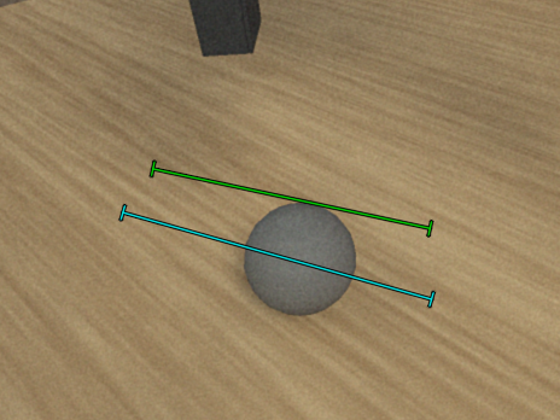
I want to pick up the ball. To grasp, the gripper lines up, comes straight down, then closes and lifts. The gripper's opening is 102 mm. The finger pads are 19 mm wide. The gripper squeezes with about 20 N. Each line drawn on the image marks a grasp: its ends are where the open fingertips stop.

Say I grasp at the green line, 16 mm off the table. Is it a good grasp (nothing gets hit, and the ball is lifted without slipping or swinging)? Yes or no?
No
